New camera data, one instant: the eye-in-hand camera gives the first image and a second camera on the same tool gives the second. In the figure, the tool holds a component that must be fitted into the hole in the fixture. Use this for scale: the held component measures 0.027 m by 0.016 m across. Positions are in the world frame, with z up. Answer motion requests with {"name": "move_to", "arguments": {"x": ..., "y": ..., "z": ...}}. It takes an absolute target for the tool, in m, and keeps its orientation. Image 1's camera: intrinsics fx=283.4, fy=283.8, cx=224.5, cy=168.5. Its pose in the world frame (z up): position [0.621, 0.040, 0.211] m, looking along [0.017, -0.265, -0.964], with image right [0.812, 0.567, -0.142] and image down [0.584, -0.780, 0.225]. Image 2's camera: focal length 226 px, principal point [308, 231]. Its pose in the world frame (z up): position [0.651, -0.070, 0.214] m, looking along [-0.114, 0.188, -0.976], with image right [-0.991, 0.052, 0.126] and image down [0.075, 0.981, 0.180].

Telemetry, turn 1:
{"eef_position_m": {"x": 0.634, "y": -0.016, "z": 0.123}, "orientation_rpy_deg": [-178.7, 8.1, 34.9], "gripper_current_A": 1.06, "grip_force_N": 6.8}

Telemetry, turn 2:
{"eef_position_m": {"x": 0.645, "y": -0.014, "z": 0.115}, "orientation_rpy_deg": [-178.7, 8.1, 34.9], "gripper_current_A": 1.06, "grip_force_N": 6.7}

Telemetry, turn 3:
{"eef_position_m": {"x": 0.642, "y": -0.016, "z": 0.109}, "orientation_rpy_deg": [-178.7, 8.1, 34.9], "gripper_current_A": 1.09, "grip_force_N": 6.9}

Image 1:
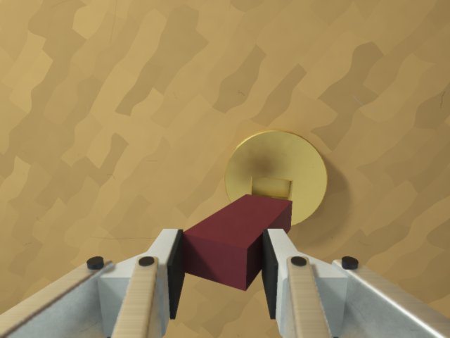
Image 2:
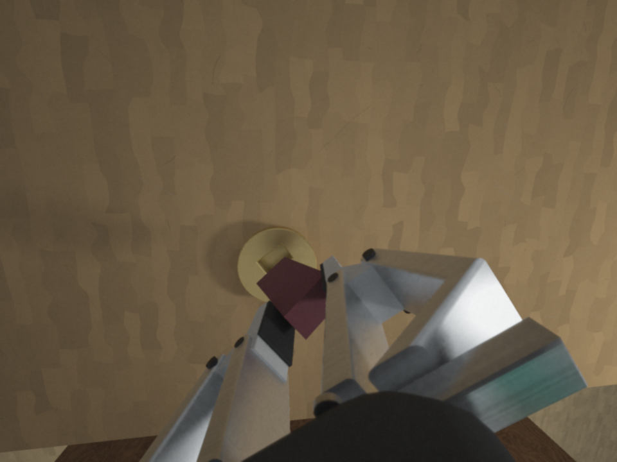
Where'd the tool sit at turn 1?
{"x": 0.634, "y": -0.016, "z": 0.123}
